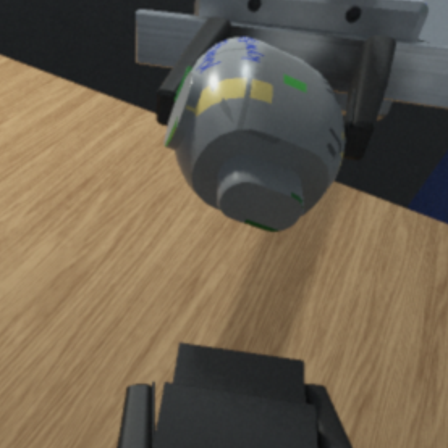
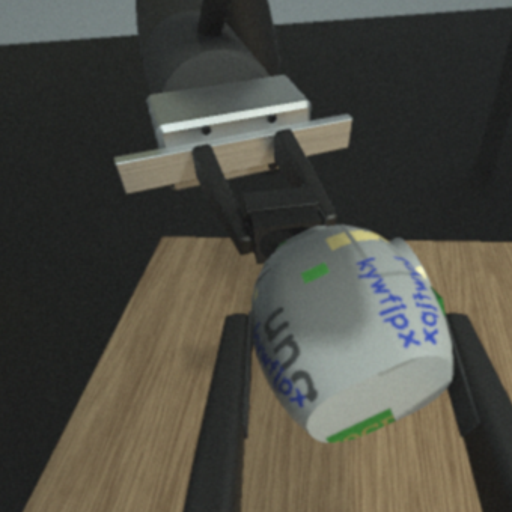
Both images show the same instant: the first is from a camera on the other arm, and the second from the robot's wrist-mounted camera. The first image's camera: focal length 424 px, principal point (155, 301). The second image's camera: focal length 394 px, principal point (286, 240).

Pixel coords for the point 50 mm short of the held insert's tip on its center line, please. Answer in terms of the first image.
(253, 92)

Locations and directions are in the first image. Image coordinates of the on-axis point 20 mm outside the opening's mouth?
(240, 300)

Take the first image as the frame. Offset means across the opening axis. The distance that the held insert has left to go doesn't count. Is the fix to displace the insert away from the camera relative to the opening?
Yes

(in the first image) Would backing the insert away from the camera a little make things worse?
No

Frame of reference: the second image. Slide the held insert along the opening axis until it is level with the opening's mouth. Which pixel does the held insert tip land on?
(286, 195)

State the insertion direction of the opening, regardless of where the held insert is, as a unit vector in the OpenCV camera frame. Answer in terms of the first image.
[-0.18, 0.81, -0.56]

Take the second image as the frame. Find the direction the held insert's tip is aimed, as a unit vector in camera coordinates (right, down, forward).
[-0.27, -0.60, 0.75]

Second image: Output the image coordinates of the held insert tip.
(304, 246)

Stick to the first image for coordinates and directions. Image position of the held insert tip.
(260, 208)

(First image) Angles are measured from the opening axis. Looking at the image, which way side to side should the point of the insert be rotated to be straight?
Left

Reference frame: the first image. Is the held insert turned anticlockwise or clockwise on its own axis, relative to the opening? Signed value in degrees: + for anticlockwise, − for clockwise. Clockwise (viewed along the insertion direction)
20.9

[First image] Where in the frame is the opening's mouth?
(235, 369)

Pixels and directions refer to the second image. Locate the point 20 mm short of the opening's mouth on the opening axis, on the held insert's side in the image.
(299, 277)

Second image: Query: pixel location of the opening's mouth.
(288, 243)

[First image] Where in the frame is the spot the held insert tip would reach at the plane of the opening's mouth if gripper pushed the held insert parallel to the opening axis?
(254, 317)

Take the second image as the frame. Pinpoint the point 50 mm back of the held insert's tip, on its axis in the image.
(377, 394)

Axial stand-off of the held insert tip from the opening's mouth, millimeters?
29.9 mm

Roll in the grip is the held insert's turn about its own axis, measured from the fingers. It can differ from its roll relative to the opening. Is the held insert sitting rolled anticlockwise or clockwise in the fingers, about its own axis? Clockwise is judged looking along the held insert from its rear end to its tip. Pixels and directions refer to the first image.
Anticlockwise

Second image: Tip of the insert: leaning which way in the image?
Left

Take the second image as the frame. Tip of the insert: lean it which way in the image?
Right
